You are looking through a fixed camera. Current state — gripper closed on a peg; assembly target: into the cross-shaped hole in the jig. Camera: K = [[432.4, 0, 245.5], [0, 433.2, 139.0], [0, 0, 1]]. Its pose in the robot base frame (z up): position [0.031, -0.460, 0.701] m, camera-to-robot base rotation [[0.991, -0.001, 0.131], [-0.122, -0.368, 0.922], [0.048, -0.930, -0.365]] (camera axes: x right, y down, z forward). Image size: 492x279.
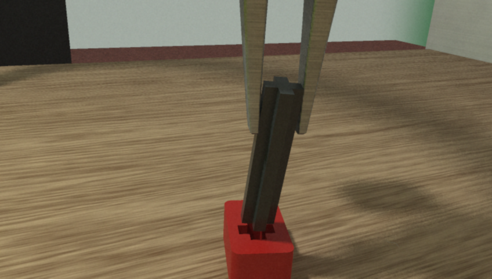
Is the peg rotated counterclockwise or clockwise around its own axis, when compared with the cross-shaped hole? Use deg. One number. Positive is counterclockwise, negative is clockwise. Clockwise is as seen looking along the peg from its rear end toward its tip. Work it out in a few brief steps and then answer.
Across its tip, its midline runs from (241, 219) to (272, 220)
Matched to the cross-shaped hole, that would run from (241, 219) to (272, 220)
So it's rolled about 0°
=> 0
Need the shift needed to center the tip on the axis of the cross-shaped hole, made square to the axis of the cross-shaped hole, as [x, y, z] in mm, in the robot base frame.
[0.2, 2.3, 0.0]
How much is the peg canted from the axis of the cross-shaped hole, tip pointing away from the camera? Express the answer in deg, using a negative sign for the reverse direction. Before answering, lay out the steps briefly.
Tip at (257, 219)
50 mm back along its center line: (271, 149)
If it were straight, that would be at (262, 140)
The difference has a component of 6.3 px closer to the camera
At about 0.7 px/mm, that's 6.3 / 0.7 = 9.0 mm
Its rear end leans asin(9.0 / 50) = 10° that way, so its tip points farther from the camera
=> +10
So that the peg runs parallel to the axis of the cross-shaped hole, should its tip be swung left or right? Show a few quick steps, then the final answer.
Tip at (257, 219)
50 mm back along its center line: (271, 149)
If it were straight, that would be at (262, 140)
The difference has a component of 9.0 px right
At about 1.85 px/mm, that's 9.0 / 1.85 = 4.9 mm
Its rear end leans asin(4.9 / 50) = 6° that way, so its tip points left
=> right
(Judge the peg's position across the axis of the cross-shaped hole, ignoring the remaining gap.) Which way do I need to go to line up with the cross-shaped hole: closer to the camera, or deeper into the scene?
Deeper into the scene.
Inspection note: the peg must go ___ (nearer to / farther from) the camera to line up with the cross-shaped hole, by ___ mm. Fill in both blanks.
Farther from, 2.3 mm
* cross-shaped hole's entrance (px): (256, 229)
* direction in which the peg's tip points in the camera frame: [-0.13, 0.84, 0.53]
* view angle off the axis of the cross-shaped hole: 57°
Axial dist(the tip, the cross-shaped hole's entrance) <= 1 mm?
no
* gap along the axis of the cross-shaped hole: 8.1 mm
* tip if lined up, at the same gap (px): (257, 217)
